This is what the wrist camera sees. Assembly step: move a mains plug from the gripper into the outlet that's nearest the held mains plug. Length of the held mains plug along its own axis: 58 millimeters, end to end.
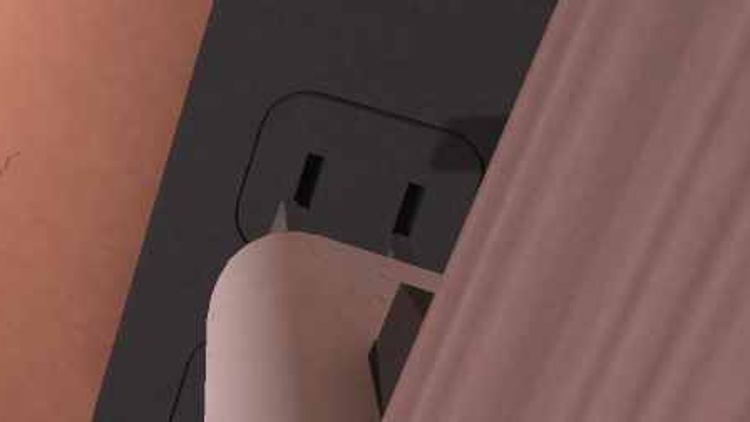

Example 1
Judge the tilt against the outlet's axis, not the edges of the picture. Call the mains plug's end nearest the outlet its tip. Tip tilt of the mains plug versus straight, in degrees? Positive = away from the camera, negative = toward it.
-2°
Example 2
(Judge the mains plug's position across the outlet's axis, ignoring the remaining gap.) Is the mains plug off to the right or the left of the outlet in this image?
The left
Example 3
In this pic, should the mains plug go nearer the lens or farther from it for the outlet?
Farther
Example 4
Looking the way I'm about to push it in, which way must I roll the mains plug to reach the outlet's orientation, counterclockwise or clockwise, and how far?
Counterclockwise, 3°.
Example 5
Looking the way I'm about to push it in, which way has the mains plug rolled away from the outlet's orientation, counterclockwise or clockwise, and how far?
Clockwise, 3°.
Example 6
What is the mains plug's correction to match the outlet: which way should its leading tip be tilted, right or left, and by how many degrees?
Right, 3 degrees
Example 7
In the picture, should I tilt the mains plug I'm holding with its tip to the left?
No
